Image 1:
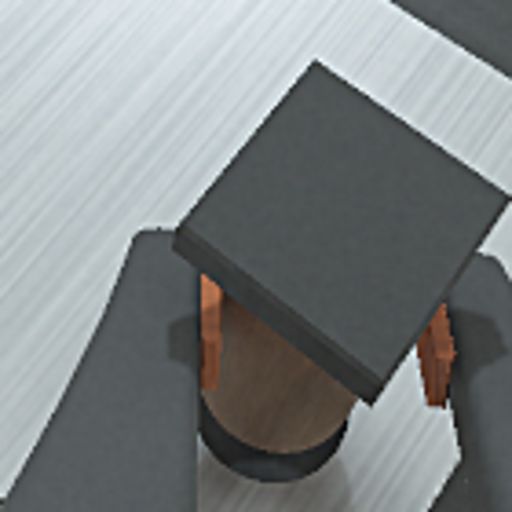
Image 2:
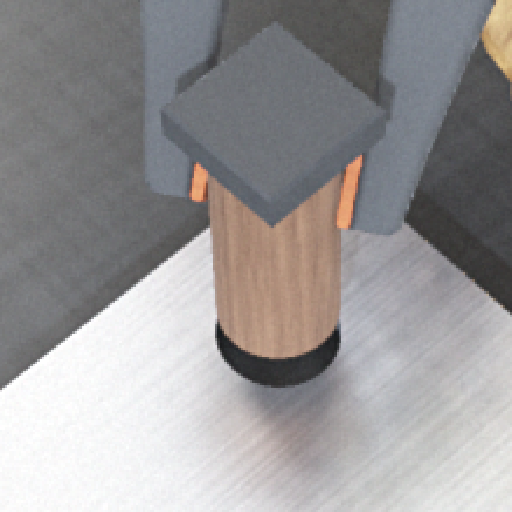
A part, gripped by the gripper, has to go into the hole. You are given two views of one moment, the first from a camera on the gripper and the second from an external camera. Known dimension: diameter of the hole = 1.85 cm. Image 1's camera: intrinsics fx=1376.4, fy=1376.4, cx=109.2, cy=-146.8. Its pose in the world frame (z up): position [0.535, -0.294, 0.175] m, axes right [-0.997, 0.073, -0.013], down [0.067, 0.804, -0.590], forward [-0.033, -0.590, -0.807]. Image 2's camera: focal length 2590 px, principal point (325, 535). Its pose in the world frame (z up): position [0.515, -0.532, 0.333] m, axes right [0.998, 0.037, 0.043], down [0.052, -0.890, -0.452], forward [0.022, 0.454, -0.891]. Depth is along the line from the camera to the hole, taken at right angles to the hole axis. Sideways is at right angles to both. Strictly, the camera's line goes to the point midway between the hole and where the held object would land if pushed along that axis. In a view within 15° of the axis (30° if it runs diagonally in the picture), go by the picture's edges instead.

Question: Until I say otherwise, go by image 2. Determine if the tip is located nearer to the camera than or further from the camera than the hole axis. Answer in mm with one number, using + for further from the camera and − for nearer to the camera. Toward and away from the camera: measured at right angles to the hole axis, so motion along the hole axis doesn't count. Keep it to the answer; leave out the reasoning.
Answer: -0.9

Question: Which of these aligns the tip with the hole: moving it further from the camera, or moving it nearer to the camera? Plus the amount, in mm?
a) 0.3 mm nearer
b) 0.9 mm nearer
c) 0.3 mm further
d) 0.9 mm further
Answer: d

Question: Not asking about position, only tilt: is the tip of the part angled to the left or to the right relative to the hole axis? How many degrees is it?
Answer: 2° right

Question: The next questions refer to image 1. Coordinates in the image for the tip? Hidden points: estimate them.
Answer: (275, 370)

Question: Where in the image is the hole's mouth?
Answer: (269, 396)

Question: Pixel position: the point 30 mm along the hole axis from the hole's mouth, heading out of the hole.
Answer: (294, 312)

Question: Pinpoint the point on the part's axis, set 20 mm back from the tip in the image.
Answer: (300, 313)

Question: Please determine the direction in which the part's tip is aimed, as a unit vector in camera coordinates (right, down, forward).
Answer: [-0.03, 0.58, 0.81]

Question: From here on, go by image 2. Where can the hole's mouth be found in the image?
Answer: (278, 332)

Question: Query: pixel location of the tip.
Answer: (278, 310)

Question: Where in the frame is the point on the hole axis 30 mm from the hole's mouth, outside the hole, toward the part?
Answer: (284, 215)

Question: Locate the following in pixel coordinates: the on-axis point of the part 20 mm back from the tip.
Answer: (276, 230)

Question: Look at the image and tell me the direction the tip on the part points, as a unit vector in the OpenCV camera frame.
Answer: [0.00, 0.46, 0.89]

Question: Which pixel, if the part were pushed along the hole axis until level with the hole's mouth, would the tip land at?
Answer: (277, 337)

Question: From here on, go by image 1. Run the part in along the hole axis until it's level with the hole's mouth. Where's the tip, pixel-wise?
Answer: (270, 388)
